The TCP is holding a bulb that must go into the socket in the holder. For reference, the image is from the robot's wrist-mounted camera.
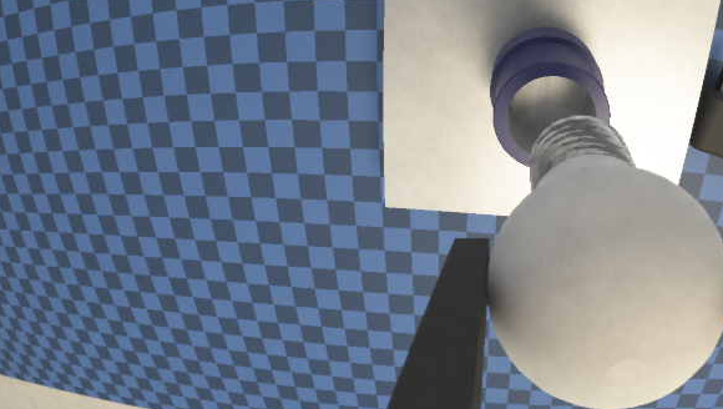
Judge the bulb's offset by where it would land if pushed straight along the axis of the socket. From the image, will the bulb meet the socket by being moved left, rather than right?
Yes
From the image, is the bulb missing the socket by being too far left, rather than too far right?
No
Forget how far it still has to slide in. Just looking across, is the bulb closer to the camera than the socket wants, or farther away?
farther away
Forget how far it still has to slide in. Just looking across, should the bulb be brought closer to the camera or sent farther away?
closer
